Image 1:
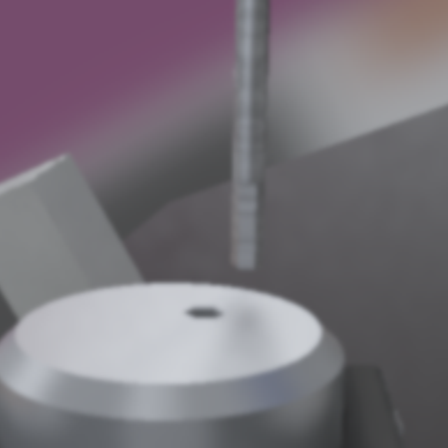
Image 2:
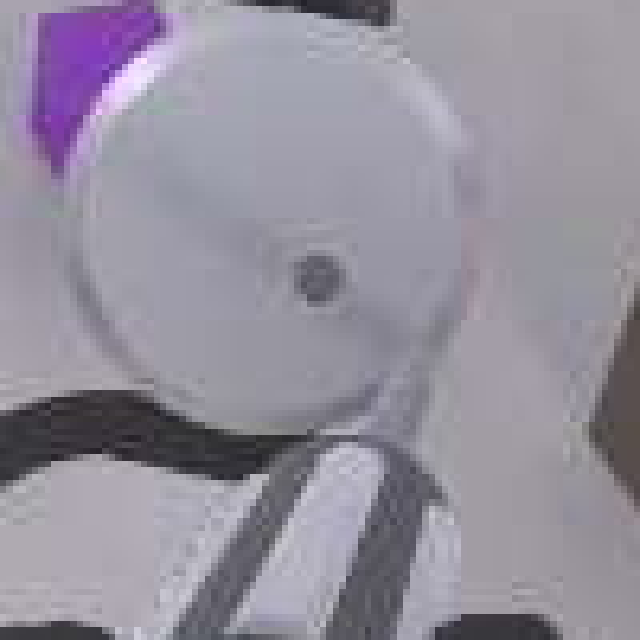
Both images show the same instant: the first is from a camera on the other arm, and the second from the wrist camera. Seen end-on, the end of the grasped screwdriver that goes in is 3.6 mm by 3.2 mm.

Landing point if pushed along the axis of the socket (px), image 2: (418, 357)
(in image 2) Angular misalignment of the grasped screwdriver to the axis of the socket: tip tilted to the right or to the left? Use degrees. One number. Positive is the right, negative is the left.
2
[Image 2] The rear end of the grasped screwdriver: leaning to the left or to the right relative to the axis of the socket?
Left
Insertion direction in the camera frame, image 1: [0.00, 0.98, 0.22]
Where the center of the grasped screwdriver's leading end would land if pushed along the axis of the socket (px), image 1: (246, 287)
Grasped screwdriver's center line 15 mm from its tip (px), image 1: (250, 135)
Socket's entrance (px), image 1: (205, 312)
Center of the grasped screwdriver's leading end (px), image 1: (247, 265)
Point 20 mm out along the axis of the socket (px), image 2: (309, 301)
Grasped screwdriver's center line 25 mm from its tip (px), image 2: (403, 399)
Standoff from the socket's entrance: 2.6 mm
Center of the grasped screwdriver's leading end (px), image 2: (418, 361)
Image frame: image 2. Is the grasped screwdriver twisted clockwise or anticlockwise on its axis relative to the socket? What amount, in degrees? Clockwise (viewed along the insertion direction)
Unclear from this view: somewhere between 26° clockwise and 8° anticlockwise. A closer look or another angle would help.
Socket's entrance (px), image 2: (319, 280)
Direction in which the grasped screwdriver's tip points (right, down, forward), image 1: [-0.01, 0.96, 0.26]
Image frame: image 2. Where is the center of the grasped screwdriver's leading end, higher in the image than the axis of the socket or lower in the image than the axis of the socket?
Lower
